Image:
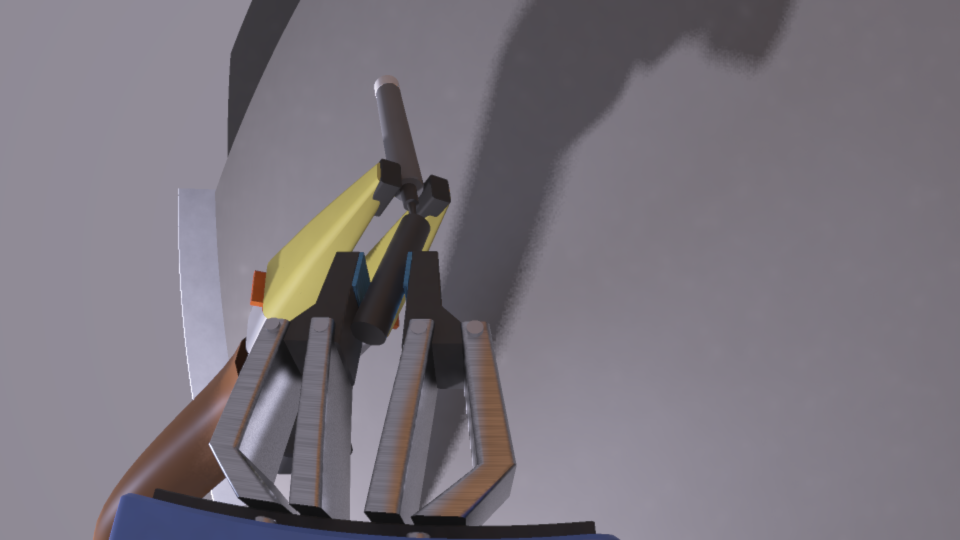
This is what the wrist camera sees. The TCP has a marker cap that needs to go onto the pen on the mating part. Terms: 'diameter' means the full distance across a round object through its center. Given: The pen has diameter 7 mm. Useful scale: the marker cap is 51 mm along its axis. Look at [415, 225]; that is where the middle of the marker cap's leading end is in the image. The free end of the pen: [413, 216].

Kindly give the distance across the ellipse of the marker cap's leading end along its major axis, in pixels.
31
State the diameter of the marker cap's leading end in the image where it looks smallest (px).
22
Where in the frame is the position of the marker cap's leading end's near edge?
[413, 213]
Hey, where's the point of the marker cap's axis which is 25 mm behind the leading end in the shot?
[394, 272]
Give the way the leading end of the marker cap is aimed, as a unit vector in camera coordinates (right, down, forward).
[0.20, -0.70, 0.69]
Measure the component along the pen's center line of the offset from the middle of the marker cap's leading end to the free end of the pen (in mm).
5.9
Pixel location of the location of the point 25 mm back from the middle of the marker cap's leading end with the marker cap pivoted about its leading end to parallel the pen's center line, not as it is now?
[427, 275]
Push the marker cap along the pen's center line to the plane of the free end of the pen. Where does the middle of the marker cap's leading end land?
[413, 214]
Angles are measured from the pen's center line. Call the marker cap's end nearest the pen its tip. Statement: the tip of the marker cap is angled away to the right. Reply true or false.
true
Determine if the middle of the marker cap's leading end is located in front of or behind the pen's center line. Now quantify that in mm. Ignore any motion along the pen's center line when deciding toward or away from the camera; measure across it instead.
0.7 mm in front
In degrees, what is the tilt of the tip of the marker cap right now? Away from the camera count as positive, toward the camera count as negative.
+6°
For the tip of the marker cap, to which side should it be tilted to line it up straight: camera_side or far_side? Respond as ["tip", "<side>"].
["tip", "camera_side"]
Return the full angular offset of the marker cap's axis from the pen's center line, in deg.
26
